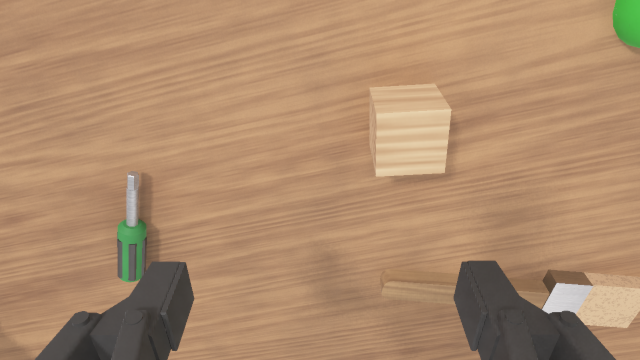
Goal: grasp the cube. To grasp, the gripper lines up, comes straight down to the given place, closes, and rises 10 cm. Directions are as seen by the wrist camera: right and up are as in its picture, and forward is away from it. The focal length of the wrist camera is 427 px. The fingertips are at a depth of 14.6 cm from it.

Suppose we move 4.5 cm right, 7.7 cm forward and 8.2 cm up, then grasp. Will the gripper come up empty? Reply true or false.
false

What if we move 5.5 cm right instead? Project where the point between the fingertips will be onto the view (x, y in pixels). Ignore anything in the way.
(485, 279)

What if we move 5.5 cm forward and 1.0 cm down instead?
(322, 273)

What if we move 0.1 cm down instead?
(323, 282)
